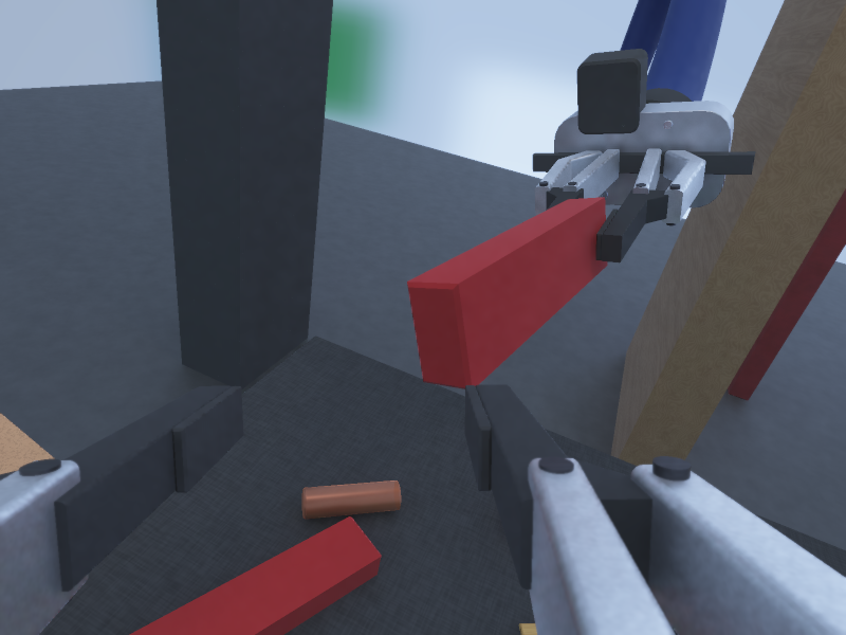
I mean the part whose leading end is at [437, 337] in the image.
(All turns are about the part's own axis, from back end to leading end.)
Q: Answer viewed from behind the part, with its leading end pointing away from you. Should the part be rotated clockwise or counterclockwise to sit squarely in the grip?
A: counterclockwise

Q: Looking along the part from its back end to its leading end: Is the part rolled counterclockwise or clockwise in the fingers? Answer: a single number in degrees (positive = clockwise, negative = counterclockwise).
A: 6

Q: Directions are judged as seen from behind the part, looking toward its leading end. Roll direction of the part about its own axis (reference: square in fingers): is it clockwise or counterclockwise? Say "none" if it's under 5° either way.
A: clockwise
